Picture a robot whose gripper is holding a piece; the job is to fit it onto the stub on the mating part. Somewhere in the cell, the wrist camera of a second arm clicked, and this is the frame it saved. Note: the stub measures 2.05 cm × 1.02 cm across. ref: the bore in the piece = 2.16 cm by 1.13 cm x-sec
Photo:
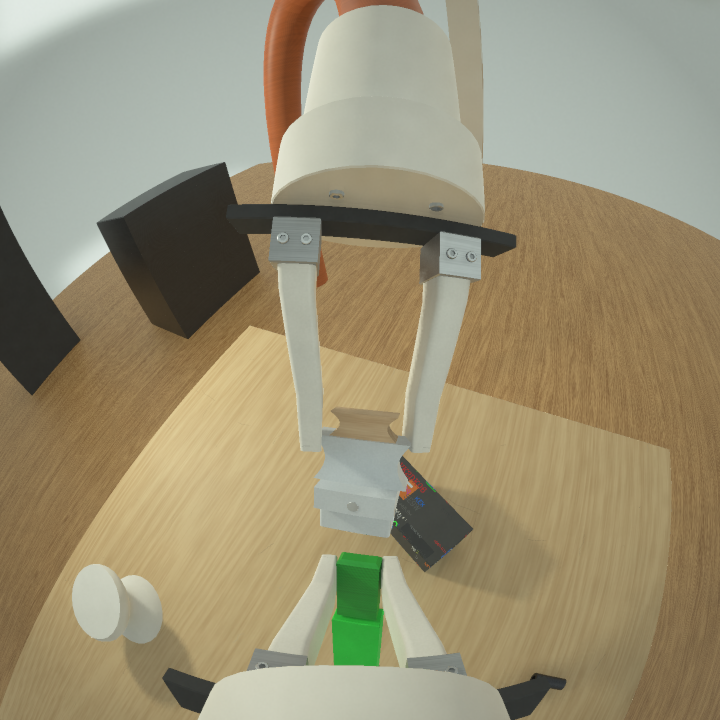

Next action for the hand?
Tilt the piece's back end 2° left and 4° to the far side, pivoting on its leading end. Shift the piece 1.0 mm right and 1.5 mm to the far side. Then slide it straight on.

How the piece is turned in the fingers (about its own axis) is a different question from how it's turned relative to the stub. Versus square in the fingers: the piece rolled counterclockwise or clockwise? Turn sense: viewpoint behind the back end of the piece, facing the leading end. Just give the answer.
Clockwise

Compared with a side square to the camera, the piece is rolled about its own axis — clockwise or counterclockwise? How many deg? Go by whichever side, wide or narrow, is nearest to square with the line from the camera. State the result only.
11° clockwise
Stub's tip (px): [359, 557]
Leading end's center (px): [358, 521]
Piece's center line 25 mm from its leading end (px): [361, 471]
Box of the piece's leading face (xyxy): [318, 505, 395, 538]
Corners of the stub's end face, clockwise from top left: [344, 551], [378, 556], [375, 563], [341, 558]
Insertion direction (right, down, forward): [-0.02, 1.00, 0.01]
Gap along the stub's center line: 22.0 mm
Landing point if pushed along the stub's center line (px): [357, 559]
